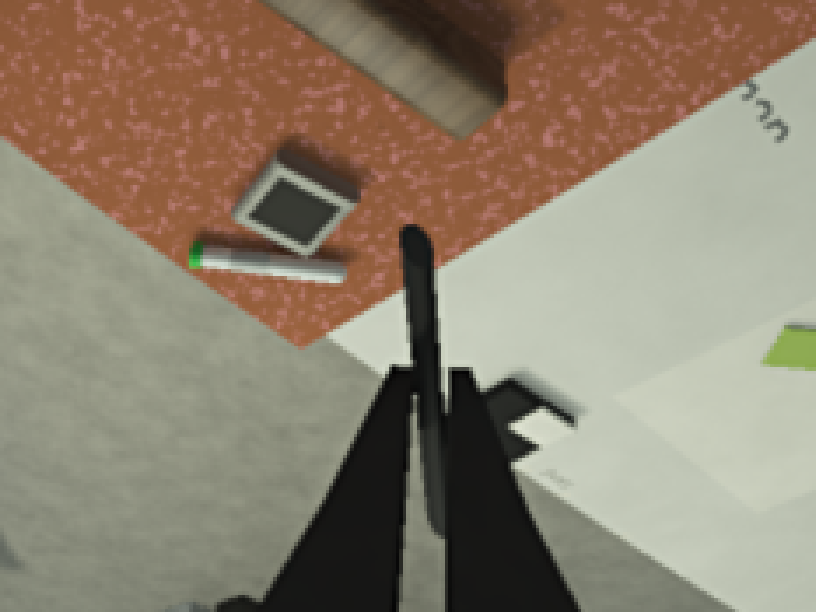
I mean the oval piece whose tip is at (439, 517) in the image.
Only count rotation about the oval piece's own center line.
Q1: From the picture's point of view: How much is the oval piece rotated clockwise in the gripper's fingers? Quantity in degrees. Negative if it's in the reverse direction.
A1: -16
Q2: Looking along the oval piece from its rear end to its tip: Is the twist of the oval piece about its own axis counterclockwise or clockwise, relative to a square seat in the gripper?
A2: Counterclockwise
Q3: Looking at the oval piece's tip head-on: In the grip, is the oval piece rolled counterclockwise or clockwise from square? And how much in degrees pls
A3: 16° clockwise
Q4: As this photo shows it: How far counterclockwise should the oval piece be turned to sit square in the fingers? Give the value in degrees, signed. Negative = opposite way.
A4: -16
